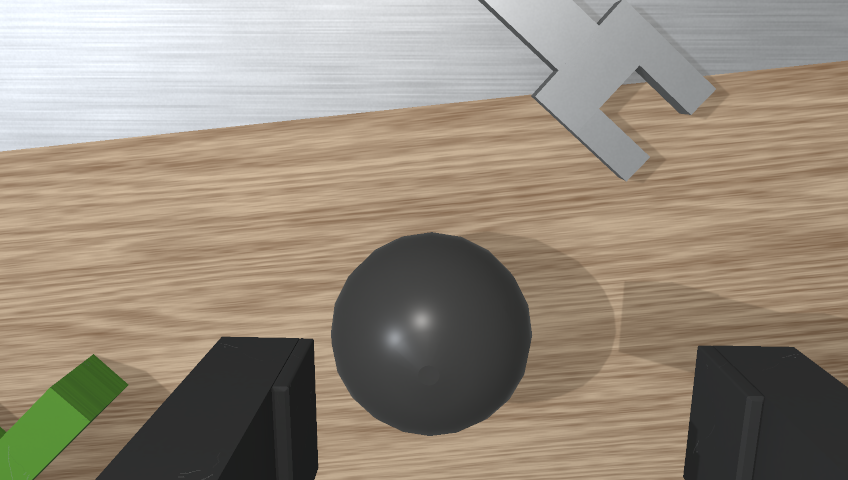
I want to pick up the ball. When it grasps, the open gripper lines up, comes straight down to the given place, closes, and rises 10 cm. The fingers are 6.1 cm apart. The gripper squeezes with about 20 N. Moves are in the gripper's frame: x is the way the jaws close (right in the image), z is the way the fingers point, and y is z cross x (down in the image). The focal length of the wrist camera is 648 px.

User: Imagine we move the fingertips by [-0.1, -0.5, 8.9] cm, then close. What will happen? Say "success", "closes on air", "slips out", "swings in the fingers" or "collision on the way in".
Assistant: collision on the way in
